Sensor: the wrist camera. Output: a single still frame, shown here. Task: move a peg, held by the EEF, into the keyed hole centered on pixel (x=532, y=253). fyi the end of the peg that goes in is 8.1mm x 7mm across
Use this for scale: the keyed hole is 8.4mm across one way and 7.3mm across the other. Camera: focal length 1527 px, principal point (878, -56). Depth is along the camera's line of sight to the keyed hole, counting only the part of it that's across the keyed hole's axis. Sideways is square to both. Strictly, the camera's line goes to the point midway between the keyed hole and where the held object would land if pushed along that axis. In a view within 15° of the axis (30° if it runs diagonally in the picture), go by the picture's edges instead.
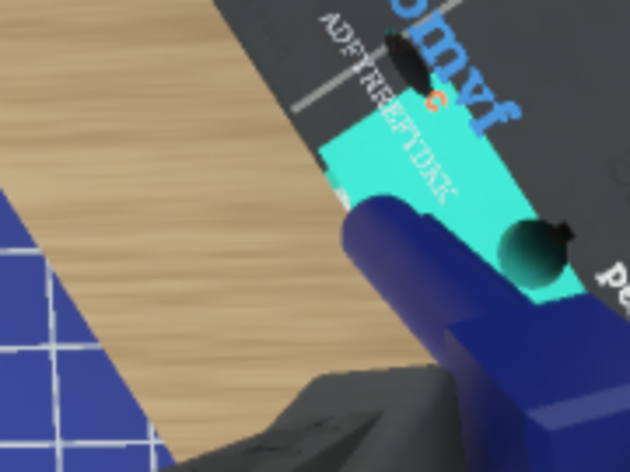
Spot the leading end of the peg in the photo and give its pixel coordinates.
(380, 232)
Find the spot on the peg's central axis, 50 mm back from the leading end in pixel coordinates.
(553, 408)
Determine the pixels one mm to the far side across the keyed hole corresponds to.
9.7
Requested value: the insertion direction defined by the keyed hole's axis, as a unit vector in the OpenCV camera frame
[0.07, -0.02, 1.00]
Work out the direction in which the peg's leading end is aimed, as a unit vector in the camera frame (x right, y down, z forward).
[-0.50, -0.06, 0.86]
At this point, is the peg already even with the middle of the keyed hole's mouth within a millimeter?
no
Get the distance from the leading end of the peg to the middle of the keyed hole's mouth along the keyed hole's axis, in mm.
15.1 mm
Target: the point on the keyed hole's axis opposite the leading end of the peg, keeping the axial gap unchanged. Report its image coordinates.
(482, 290)
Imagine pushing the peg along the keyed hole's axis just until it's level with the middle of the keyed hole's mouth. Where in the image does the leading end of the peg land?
(439, 201)
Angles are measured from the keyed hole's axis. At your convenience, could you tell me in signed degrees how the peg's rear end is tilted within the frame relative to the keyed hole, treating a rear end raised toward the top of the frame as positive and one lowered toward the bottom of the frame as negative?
-20°
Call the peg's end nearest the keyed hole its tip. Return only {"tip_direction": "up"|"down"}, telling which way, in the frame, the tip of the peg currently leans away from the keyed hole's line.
{"tip_direction": "up"}
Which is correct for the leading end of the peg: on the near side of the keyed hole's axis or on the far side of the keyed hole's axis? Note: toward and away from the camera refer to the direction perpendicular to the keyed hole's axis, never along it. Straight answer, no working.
far side
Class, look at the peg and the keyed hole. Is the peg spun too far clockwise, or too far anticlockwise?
clockwise
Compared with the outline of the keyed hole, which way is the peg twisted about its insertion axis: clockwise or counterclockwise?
It's twisted clockwise.
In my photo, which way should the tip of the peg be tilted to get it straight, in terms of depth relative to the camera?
Toward the camera
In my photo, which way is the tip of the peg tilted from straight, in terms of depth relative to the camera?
Away from the camera
